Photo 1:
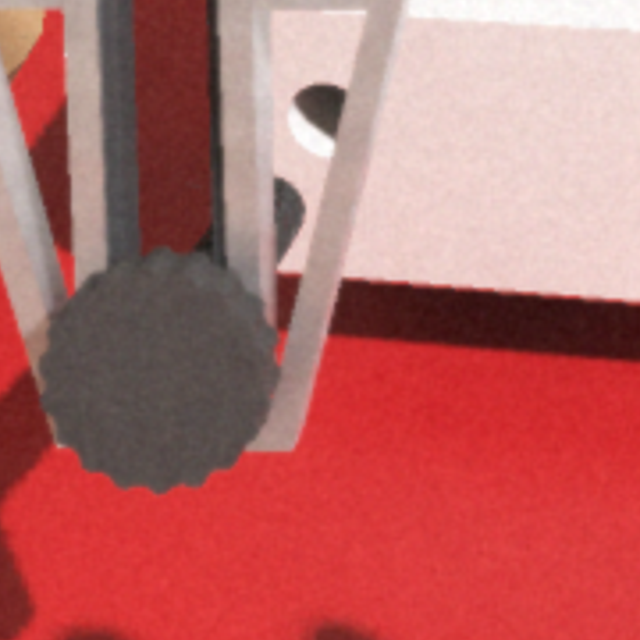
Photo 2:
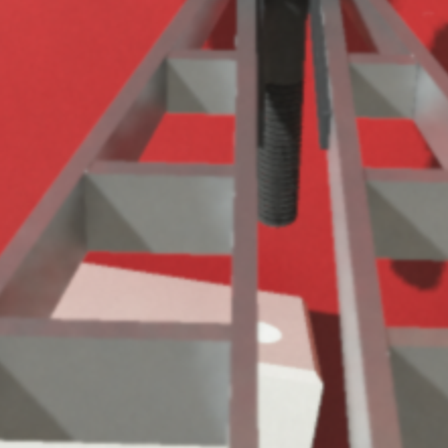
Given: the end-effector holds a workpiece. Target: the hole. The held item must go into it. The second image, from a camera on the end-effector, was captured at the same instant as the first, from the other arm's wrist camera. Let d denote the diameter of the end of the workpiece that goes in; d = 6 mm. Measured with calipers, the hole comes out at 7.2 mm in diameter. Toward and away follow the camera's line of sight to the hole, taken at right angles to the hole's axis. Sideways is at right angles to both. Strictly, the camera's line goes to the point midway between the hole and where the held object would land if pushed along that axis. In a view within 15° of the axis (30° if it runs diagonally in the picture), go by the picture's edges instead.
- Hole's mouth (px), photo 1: [329, 120]
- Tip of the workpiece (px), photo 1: [268, 210]
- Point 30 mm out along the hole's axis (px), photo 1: [217, 329]
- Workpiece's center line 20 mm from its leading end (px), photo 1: [220, 281]
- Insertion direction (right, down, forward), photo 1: [0.22, -0.45, 0.86]
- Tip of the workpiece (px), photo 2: [276, 215]
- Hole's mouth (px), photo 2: [255, 331]
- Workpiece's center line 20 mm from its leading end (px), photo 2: [281, 87]
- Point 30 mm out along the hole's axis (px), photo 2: [293, 120]
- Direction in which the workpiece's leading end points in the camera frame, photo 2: [-0.02, 0.90, 0.44]
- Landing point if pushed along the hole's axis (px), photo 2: [254, 337]
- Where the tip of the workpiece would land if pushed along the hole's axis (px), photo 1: [329, 97]
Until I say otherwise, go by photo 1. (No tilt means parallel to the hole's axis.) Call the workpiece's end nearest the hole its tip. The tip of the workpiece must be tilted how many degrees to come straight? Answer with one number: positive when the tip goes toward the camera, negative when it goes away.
+20.5°
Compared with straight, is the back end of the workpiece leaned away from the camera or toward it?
Toward the camera
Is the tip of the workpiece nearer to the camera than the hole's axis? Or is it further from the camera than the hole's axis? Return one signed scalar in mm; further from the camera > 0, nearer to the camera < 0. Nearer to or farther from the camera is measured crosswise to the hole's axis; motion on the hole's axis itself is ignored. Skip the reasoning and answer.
-2.1
